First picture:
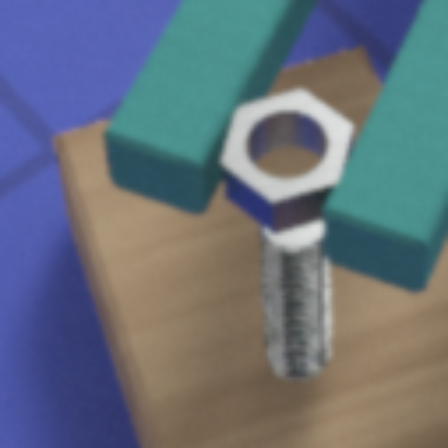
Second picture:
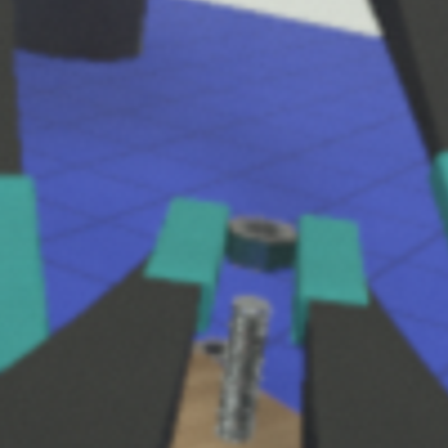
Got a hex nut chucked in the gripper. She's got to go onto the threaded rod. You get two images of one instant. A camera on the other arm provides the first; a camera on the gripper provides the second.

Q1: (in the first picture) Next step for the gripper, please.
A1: It's lined up and straight, so slide it straight on.
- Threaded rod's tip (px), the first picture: (294, 219)
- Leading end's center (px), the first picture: (289, 180)
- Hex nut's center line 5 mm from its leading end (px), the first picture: (287, 144)
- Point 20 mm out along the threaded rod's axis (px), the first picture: (290, 75)
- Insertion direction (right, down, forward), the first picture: [0.00, 0.69, 0.73]
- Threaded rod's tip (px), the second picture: (251, 303)
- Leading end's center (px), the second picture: (257, 261)
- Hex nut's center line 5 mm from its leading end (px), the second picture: (262, 229)
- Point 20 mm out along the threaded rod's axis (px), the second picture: (269, 174)
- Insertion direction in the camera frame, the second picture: [-0.14, 0.98, 0.14]
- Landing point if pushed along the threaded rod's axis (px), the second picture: (252, 301)
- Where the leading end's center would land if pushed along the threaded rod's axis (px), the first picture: (290, 224)

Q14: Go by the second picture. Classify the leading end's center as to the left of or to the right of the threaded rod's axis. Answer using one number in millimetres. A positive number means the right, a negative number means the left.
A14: 0

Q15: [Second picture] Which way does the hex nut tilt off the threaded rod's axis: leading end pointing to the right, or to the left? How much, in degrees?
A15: 1 degree left
